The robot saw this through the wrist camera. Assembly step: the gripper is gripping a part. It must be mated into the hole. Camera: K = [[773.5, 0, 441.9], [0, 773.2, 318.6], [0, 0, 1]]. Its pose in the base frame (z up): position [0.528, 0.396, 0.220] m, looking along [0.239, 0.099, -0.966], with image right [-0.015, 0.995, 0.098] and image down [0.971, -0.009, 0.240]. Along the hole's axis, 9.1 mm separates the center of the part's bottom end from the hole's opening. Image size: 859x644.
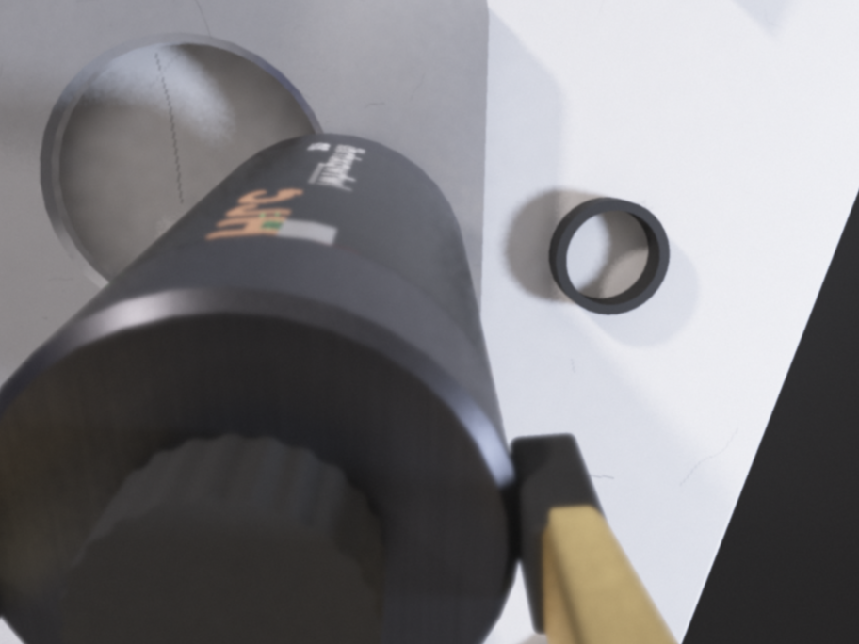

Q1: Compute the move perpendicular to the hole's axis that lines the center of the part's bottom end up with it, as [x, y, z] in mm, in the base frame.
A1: [-19.2, -36.0, 0.0]
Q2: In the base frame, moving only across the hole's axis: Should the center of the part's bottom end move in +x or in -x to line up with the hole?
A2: -x
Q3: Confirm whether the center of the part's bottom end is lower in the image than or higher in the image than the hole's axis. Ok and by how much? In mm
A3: lower, 19.8 mm
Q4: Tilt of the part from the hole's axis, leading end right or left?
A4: right
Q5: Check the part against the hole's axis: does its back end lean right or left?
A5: left
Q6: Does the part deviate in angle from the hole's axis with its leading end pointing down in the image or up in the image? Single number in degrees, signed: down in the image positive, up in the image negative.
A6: -8
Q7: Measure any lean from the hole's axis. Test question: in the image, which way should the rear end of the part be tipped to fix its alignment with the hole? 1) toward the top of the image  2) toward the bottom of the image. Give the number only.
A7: 1
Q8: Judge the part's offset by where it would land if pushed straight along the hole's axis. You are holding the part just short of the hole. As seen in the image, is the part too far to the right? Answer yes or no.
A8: Yes
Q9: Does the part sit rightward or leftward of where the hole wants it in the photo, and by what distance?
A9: Rightward, 35.7 mm
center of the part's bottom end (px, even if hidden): (334,265)
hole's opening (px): (190,184)
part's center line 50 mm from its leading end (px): (309,346)
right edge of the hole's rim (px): (326,183)
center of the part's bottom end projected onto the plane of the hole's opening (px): (335,259)
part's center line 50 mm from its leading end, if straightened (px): (324,311)
